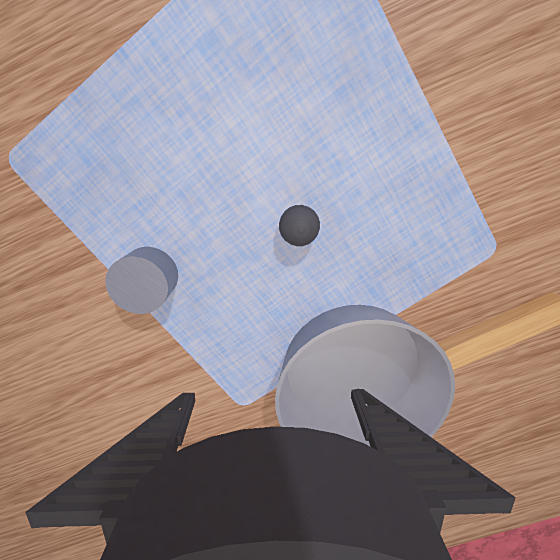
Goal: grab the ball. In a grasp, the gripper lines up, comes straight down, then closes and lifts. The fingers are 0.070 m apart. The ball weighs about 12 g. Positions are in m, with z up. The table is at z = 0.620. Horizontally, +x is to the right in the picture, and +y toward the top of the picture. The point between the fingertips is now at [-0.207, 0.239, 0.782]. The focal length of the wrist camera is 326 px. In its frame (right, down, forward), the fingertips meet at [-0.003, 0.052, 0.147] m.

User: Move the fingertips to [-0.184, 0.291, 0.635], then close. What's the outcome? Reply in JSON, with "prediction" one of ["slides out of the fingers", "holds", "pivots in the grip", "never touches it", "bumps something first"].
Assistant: {"prediction": "holds"}

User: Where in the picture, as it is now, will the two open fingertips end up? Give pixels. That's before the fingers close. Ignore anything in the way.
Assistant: [257, 222] and [342, 222]

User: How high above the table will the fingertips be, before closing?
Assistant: 0.015 m

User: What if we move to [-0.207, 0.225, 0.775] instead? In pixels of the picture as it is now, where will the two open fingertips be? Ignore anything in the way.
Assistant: [201, 410] and [345, 407]

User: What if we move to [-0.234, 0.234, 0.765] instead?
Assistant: [149, 382] and [289, 380]

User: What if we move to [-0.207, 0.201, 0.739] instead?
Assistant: [216, 399] and [330, 396]

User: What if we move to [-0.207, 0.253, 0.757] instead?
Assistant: [203, 339] and [341, 337]
